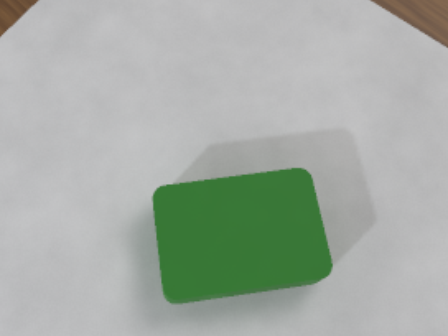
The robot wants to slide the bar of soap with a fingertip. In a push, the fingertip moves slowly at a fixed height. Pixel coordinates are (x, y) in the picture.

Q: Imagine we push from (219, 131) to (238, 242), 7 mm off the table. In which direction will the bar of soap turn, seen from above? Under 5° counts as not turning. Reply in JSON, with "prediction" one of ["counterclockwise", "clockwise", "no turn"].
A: {"prediction": "no turn"}
